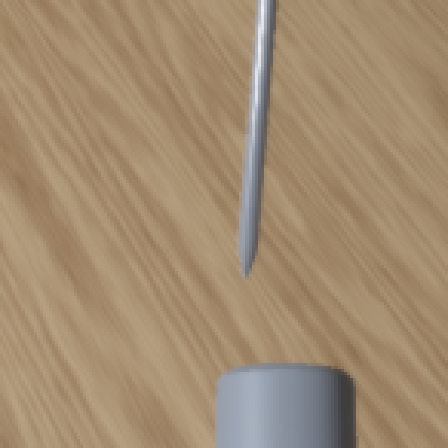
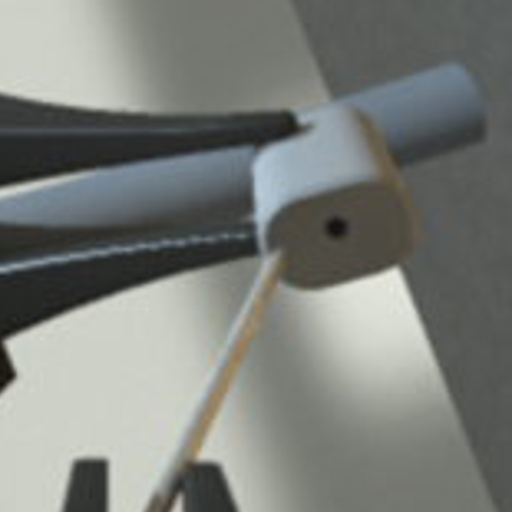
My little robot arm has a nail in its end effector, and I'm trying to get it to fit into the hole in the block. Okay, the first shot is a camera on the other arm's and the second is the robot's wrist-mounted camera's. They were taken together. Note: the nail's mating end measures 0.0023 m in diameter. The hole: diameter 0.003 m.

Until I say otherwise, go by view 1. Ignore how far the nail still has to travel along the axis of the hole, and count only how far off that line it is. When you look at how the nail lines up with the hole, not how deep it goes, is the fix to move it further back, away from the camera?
Yes
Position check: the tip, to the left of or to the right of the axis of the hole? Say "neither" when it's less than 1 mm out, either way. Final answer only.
Left
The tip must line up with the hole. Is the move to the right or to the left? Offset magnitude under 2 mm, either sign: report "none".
Right
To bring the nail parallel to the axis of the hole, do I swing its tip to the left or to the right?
Right
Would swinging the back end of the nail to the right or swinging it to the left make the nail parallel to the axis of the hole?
Left
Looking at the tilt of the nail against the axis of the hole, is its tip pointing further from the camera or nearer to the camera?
Further
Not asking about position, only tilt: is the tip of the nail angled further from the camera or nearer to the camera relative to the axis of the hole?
Further
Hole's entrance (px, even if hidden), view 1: (275, 382)
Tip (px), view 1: (245, 279)
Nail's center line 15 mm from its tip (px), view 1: (256, 141)
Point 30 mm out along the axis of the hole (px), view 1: (273, 139)
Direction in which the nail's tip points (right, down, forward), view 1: [-0.08, 1.00, 0.02]
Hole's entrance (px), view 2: (336, 229)
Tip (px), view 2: (282, 248)
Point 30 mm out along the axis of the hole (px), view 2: (362, 330)
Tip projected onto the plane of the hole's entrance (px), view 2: (278, 220)
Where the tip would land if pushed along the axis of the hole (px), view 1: (244, 368)
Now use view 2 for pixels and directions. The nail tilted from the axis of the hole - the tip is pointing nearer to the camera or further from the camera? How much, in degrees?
7° nearer
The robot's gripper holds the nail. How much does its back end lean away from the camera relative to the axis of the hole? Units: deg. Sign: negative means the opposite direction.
7
